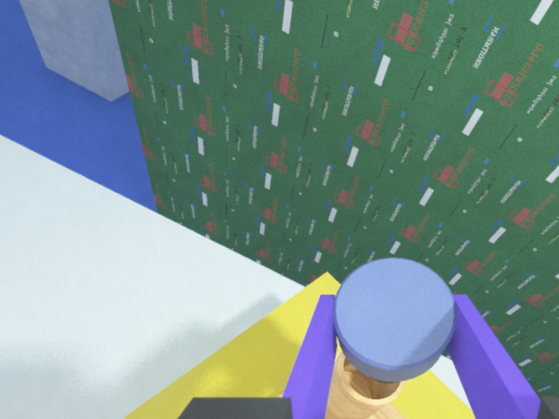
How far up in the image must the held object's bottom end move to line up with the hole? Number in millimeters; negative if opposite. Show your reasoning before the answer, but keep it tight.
Tip at [388, 353], hole at [373, 368]
Gap along the axis ≈ 14.9 mm
Pushed straight in, it lands at [375, 366]
Its miss has a component of 2.4 px up in the image
Scale that way ≈ 2.27 px/mm
Offset = 2.4 / 2.27 = 1.1 mm
So: -1.1
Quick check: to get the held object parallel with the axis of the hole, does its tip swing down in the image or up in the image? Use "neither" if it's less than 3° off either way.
down
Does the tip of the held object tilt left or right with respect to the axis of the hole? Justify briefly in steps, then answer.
Tip at [388, 353]
30 mm back along its center line: [392, 323]
If it were straight, that would be at [423, 317]
The difference has a component of 29.0 px left
At about 2.98 px/mm, that's 29.0 / 2.98 = 9.7 mm
Its tail end leans asin(9.7 / 30) = 19° that way, so its tip points right
So: right
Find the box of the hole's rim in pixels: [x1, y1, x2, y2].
[343, 340, 401, 399]
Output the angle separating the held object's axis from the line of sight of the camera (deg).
18°
